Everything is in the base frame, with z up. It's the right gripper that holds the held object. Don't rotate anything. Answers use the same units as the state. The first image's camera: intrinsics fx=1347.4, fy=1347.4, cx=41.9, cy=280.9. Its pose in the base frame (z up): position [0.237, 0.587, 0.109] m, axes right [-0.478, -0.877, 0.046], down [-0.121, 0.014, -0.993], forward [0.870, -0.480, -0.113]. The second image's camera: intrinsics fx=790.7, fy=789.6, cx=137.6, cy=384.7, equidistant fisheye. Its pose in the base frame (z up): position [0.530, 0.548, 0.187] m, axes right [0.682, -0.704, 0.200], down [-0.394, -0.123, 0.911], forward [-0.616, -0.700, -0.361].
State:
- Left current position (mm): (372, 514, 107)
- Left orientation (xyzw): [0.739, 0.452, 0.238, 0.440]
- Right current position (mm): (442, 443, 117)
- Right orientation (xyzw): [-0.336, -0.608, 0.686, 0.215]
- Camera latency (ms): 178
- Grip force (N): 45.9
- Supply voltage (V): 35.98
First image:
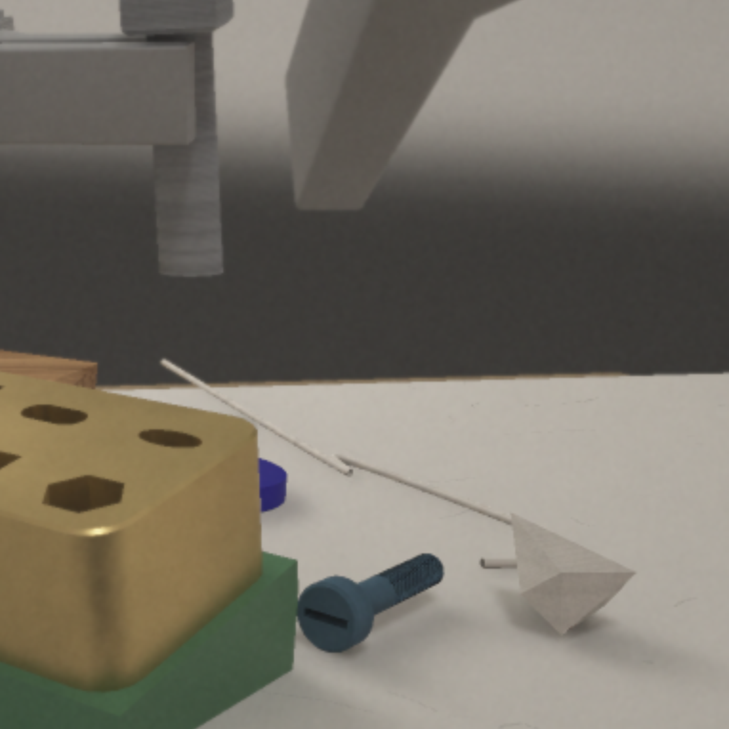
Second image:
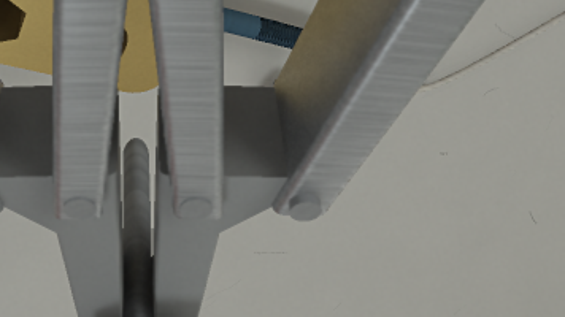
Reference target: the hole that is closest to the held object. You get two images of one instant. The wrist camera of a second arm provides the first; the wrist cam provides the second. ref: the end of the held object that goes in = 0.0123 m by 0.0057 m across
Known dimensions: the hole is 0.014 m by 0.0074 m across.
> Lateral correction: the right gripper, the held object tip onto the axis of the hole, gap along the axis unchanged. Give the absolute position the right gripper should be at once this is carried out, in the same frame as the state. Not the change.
(441, 450, 116)
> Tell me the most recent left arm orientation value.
[0.739, 0.452, 0.238, 0.440]
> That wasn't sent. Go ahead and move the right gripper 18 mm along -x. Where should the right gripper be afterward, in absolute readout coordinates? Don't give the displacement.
(424, 443, 117)
